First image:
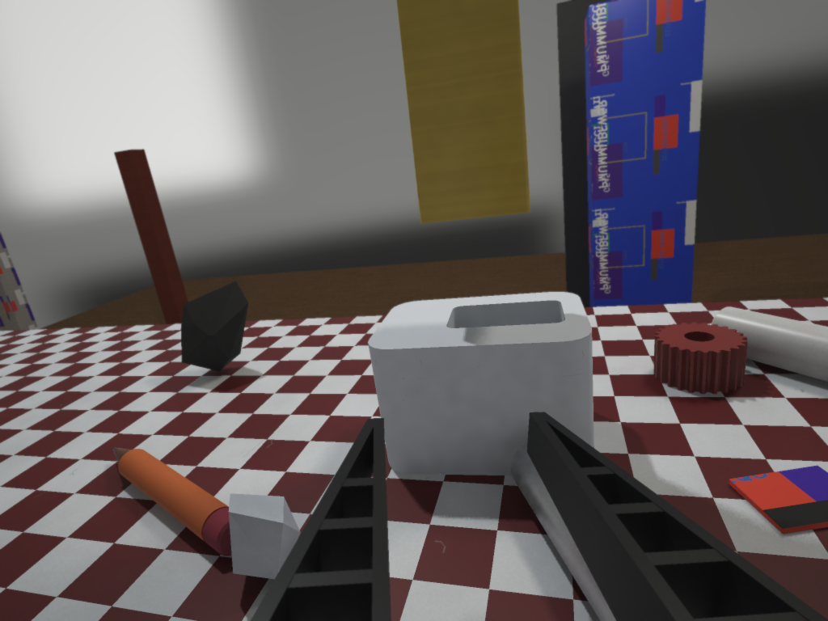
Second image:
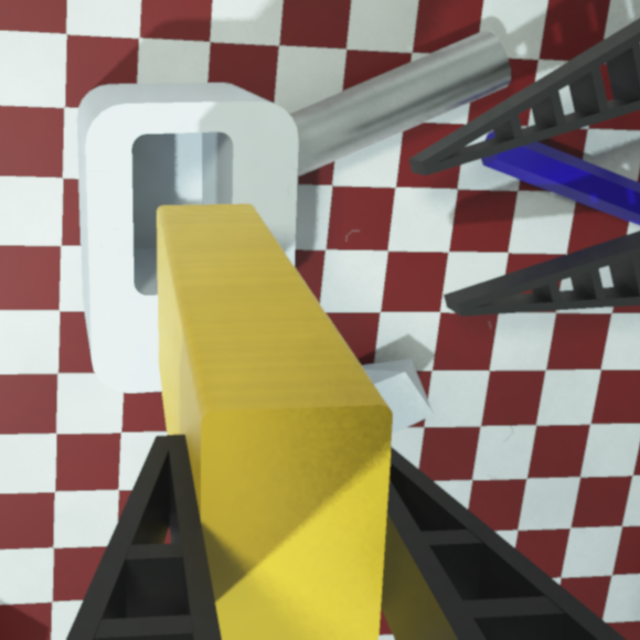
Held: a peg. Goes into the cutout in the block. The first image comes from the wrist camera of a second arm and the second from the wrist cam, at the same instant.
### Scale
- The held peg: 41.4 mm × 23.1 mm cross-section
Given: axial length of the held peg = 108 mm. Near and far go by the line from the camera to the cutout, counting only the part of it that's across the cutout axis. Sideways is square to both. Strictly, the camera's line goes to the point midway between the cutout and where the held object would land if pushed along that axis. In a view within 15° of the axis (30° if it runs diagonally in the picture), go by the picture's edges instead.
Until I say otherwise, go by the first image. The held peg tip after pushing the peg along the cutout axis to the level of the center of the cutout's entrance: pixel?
[485, 314]

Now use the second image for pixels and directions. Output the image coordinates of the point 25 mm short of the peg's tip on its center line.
[217, 325]

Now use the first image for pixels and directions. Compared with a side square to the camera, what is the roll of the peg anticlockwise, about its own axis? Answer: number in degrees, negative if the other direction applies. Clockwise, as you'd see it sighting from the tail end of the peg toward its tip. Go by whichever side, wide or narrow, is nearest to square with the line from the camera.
-5

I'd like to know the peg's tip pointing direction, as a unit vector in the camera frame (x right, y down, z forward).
[0.11, 0.97, 0.24]

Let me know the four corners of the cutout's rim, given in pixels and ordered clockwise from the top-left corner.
[453, 306], [560, 299], [566, 322], [445, 328]

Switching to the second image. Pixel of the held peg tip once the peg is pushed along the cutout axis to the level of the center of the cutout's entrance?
[179, 243]

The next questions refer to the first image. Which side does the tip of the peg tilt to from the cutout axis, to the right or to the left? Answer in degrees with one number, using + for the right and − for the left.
0

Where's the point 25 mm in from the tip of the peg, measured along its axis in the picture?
[471, 150]

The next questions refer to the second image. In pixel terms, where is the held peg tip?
[205, 288]

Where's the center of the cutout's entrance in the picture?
[182, 215]

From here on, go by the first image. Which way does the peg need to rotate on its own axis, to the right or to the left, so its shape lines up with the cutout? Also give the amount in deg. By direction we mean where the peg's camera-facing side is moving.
0 deg

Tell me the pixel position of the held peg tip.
[476, 216]

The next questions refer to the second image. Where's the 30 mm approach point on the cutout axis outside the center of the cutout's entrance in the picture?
[201, 243]

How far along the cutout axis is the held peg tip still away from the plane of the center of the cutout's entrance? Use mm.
41.2 mm

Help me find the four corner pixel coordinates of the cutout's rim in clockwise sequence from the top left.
[131, 134], [233, 131], [231, 291], [133, 296]

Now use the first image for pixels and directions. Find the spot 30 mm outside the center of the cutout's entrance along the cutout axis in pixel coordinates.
[499, 242]

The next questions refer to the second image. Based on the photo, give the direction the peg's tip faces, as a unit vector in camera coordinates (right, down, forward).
[-0.07, -0.27, 0.96]

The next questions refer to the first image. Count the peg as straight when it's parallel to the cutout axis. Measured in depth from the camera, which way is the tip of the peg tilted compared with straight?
Toward the camera

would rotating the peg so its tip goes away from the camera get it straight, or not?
yes

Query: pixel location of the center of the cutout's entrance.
[504, 313]

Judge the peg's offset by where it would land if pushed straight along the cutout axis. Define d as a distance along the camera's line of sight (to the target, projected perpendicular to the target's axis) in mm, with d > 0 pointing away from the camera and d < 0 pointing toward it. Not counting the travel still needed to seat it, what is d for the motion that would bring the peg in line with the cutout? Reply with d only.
-1.5

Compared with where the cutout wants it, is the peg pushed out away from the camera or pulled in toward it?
Pushed out

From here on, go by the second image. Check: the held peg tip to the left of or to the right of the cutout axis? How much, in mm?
Left, 4.9 mm

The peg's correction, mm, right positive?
4.9 mm

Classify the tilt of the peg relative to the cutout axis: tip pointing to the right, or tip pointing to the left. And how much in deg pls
Right, 4 deg

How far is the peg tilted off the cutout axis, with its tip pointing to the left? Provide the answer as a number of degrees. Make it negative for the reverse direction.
-4
